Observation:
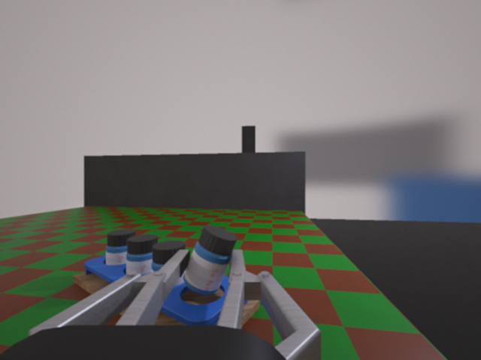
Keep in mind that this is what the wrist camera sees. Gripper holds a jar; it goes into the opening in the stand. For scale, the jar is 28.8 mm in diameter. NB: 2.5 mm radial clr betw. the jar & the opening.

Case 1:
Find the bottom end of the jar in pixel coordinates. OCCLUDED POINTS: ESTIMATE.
(200, 284)
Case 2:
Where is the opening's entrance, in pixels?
(202, 291)
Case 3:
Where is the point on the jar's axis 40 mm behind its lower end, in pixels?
(219, 236)
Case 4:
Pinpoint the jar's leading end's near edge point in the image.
(199, 294)
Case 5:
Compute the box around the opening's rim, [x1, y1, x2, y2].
[179, 281, 224, 304]
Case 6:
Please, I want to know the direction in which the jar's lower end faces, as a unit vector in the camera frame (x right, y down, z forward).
[-0.37, 0.93, 0.01]
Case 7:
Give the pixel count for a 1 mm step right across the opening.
1.3
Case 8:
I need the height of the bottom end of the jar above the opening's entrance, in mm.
6 mm
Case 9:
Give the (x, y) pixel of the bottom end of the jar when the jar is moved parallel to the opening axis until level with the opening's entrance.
(200, 291)
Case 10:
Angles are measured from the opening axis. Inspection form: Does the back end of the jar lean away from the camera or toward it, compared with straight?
The back end leans 5° toward the camera.
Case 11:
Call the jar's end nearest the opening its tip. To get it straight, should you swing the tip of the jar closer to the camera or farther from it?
closer
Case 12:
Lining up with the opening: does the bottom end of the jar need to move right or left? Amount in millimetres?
right, 2 mm
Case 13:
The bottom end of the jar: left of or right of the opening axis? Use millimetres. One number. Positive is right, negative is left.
-2
